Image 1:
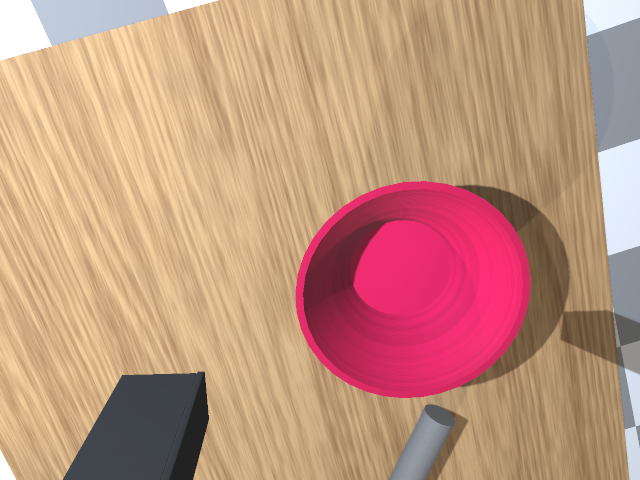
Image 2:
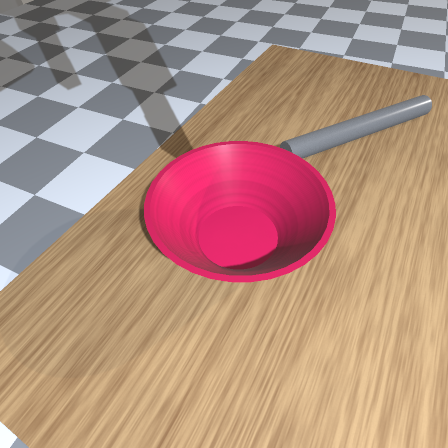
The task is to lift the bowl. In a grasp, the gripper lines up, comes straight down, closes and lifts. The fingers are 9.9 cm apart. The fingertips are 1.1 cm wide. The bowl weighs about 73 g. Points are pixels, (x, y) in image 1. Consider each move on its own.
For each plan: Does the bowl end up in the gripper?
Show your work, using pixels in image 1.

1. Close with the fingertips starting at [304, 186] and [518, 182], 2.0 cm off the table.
Way in: clear.
The fingers overlap it by 1.9 cm from their tips.
They only catch its edge, so the first finger pushes it aside.
Answer: No

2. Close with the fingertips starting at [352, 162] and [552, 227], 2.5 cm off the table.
Way in: clear.
The fingers overlap it by 1.4 cm from their tips.
They meet a corner or a slope.
That's too steep for friction to hold.
Answer: No
